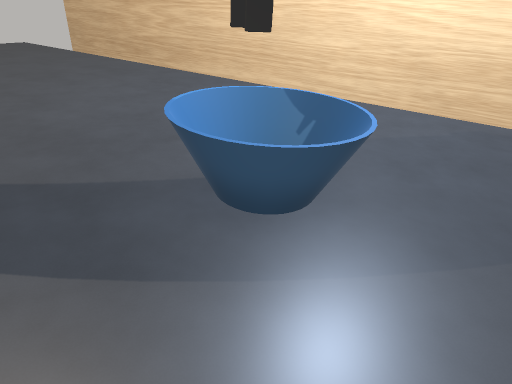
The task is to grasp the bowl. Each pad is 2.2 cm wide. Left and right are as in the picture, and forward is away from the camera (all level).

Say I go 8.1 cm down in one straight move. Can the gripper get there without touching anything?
Yes.
